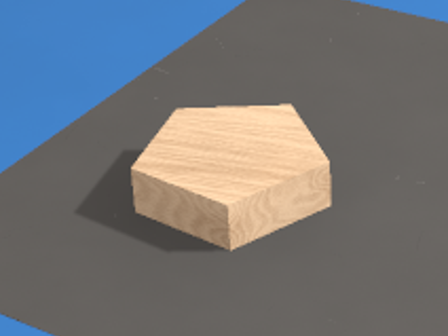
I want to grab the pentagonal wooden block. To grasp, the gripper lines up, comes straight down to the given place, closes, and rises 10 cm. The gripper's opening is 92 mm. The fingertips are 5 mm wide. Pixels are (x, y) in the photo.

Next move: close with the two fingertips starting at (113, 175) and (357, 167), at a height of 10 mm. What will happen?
It's held firmly, and lifts cleanly.
